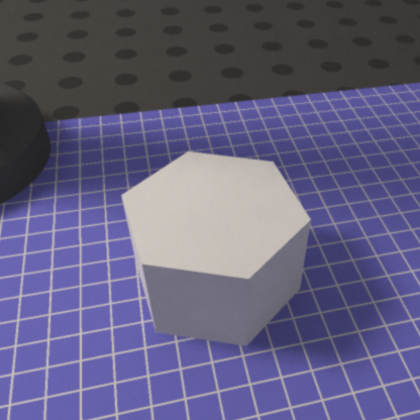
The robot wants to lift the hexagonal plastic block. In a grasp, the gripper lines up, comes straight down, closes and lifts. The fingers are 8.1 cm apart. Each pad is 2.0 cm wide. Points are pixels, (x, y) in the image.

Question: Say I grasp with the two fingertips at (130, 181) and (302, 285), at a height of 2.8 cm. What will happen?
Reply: It's held firmly, and lifts cleanly.
